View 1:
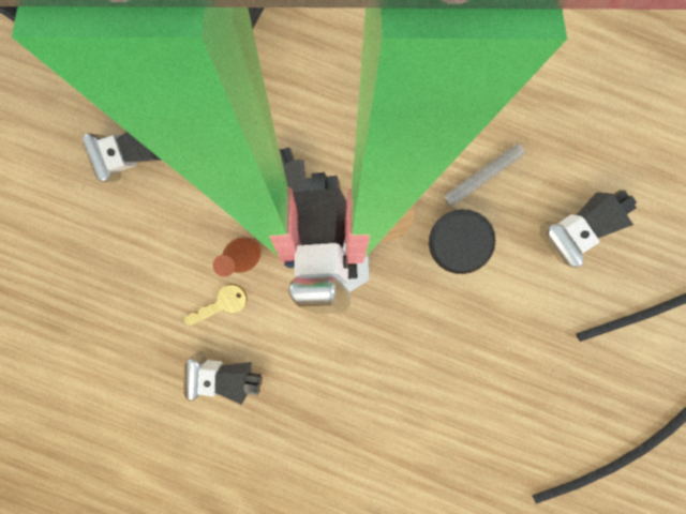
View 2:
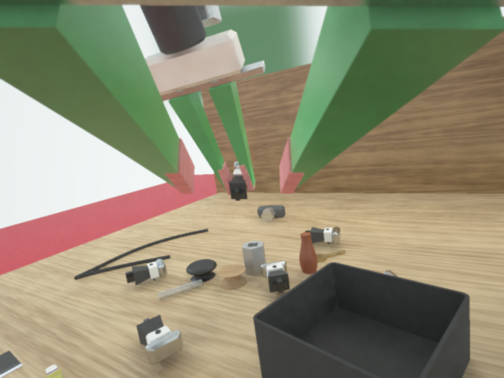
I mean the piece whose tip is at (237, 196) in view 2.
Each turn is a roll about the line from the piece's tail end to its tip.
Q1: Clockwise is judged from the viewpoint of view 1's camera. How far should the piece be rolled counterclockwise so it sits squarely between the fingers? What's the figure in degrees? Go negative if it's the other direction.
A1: -12
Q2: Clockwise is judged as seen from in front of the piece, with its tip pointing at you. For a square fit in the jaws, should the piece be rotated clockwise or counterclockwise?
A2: counterclockwise
